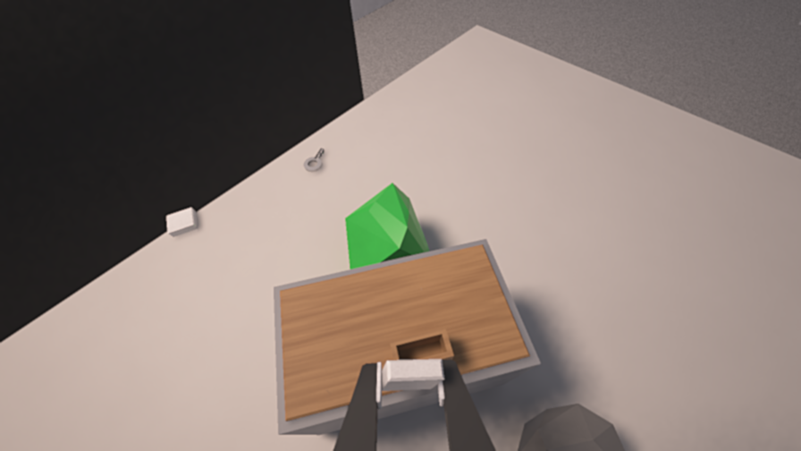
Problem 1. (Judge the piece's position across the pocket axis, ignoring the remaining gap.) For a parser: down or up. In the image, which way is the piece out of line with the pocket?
down

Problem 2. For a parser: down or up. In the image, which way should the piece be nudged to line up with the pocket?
up

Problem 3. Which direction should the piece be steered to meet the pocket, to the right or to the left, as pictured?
It should be steered to the right.

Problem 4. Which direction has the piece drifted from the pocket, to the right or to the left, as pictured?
It has drifted to the left.

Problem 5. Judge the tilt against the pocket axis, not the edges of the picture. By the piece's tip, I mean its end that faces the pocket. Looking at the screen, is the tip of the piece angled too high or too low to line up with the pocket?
Too low

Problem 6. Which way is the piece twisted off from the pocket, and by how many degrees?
Clockwise, 10°

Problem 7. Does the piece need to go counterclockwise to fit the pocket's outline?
Yes

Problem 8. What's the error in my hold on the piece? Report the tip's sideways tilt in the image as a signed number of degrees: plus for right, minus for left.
-11°
